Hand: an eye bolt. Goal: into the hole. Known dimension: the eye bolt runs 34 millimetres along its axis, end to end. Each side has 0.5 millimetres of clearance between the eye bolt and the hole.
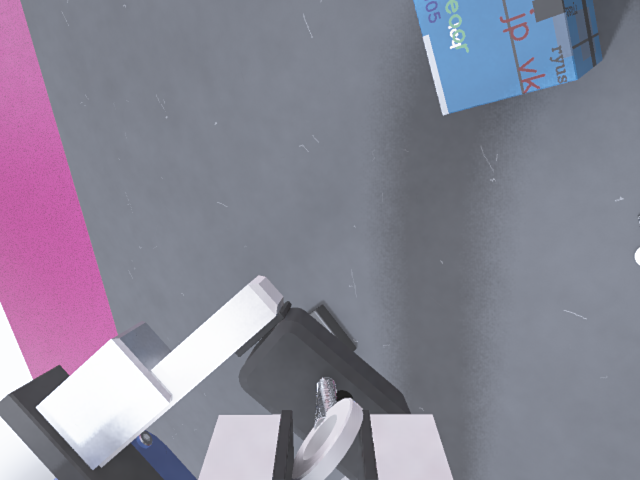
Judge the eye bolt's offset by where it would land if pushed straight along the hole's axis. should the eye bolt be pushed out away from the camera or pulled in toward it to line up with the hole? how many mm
pushed out away from the camera, 4.0 mm
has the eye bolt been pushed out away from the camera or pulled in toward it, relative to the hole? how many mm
pulled in toward the camera, 4.0 mm
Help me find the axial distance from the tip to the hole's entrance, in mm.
1.6
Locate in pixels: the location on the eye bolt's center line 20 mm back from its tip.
[326, 424]
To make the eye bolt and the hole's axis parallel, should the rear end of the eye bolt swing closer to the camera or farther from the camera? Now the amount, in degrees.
0.8 degrees farther
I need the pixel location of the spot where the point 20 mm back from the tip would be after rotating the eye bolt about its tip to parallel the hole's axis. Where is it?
[325, 426]
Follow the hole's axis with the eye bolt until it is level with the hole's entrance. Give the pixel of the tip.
[326, 383]
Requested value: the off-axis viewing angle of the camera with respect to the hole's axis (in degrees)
20.6
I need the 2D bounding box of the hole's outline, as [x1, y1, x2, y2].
[329, 390, 354, 414]
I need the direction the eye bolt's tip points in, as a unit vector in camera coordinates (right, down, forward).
[0.02, -0.02, 1.00]
